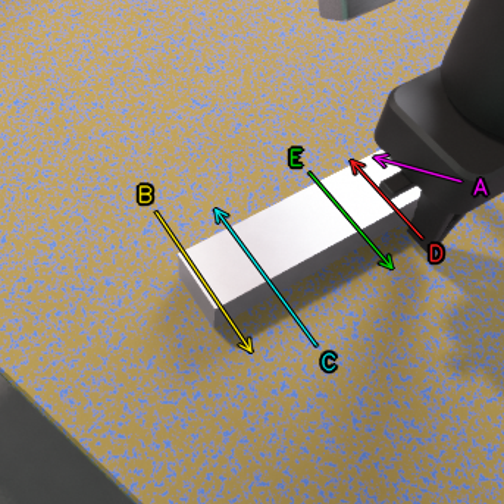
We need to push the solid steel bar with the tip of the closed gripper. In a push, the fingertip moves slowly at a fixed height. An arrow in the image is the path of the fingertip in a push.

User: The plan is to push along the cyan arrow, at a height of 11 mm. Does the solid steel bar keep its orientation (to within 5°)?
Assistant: No.
